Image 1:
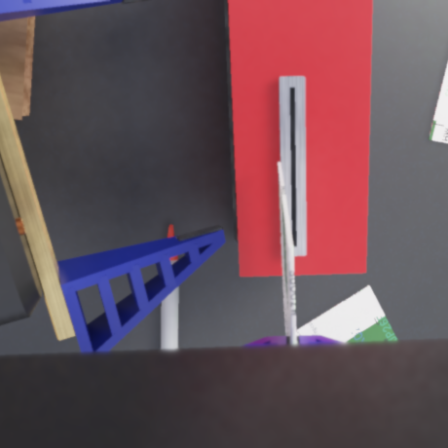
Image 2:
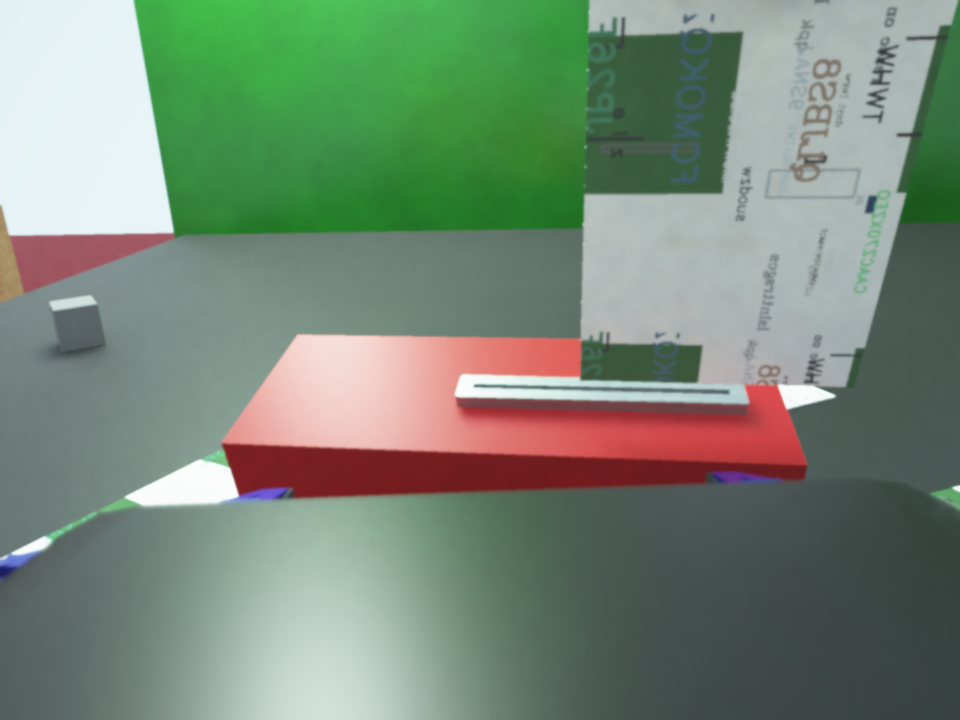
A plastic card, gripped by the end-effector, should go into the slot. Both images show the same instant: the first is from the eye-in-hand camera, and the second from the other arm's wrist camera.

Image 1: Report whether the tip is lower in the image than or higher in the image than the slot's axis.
Lower

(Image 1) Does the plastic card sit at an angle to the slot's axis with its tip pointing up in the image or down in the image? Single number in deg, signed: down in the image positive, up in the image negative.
-1

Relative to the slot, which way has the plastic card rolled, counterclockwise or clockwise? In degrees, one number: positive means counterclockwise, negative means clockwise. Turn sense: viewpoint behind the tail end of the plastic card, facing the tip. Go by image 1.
1

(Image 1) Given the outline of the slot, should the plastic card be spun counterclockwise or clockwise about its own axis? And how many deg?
Clockwise, 1 deg

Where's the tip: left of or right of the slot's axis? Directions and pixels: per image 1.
Left

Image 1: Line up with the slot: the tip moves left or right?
Right
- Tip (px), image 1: (282, 239)
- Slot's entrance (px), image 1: (293, 170)
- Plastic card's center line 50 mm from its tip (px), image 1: (288, 298)
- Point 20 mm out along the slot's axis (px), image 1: (297, 182)
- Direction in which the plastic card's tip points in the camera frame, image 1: [-0.03, -0.30, 0.95]
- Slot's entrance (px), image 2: (598, 388)
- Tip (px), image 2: (713, 383)
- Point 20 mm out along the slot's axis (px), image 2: (600, 306)
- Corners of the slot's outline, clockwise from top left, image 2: (476, 383), (726, 389), (727, 394), (474, 388)
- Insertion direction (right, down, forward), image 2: [0.06, 0.85, 0.52]
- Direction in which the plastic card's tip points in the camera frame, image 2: [0.05, 0.85, 0.53]
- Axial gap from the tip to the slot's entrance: 5.0 mm
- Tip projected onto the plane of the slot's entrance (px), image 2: (711, 403)
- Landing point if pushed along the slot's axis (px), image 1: (281, 235)
